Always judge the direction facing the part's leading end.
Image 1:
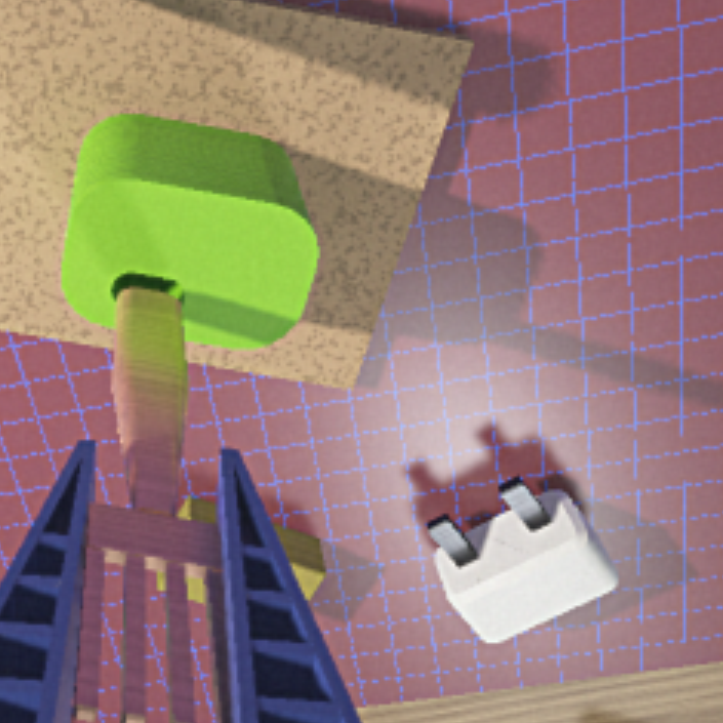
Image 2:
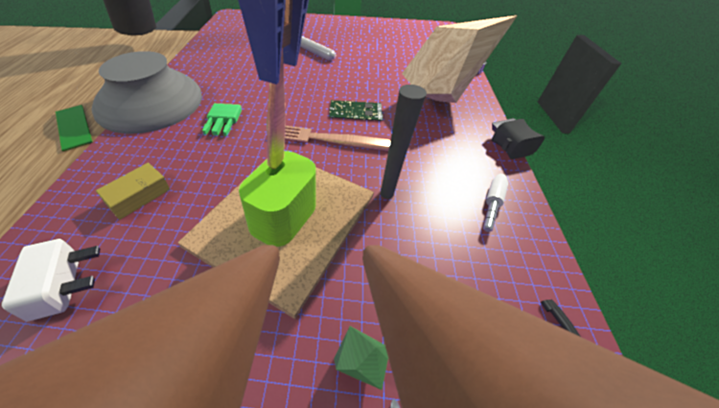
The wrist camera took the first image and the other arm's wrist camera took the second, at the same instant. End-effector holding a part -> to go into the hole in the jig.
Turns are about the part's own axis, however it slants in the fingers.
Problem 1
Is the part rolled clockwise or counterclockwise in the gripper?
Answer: counterclockwise
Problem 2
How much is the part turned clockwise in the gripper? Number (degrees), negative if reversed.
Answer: -9
